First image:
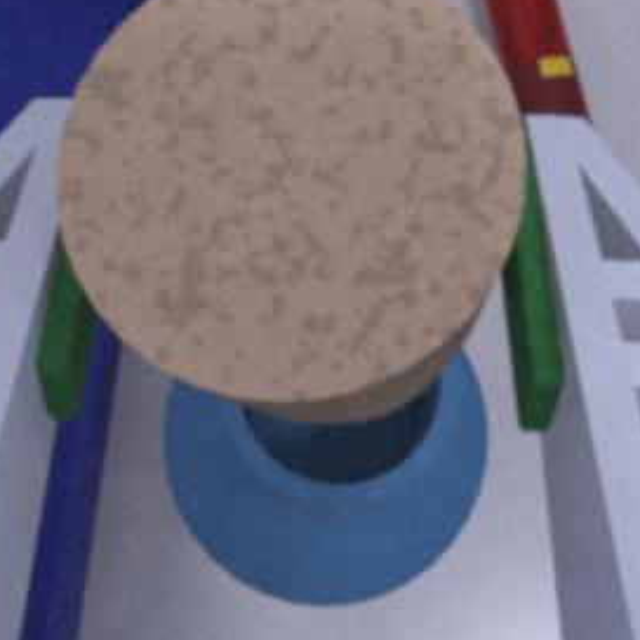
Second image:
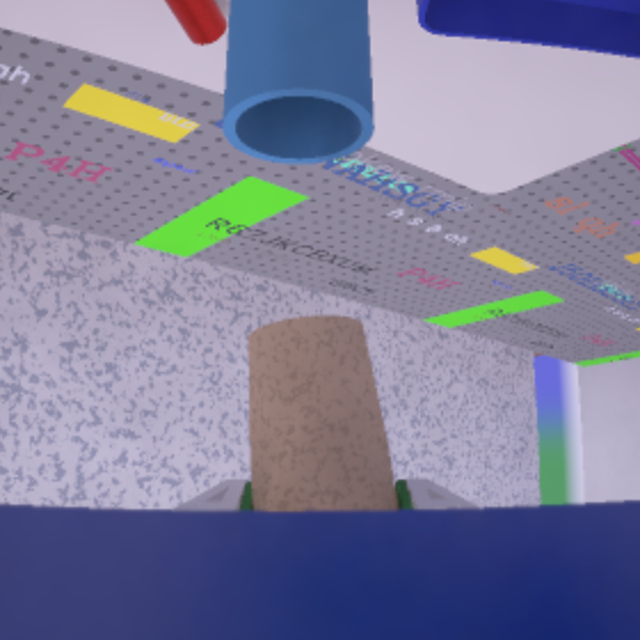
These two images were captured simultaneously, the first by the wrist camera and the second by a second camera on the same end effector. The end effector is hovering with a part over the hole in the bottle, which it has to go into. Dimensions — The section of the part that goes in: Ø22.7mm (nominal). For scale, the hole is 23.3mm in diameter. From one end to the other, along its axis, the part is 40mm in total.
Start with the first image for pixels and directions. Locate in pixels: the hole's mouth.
(340, 378)
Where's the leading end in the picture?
(342, 303)
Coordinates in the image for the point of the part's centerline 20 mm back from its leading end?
(322, 249)
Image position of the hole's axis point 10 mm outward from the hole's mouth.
(343, 365)
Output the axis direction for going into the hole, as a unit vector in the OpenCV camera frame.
[-0.04, 0.35, 0.93]
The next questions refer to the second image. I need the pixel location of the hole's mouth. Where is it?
(298, 129)
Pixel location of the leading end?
(305, 332)
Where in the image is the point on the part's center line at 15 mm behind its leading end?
(315, 421)
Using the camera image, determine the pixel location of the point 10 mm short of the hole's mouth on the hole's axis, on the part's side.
(298, 177)
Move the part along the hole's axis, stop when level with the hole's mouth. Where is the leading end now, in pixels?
(305, 132)
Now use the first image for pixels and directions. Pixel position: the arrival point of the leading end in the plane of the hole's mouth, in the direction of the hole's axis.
(329, 369)
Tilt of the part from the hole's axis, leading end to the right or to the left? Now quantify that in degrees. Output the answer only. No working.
Right, 6°
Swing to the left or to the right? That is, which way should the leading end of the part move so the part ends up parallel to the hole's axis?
Left
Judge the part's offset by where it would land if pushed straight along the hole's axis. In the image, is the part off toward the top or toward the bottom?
Top
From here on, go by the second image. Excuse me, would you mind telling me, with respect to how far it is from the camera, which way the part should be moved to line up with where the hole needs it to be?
Nearer the camera
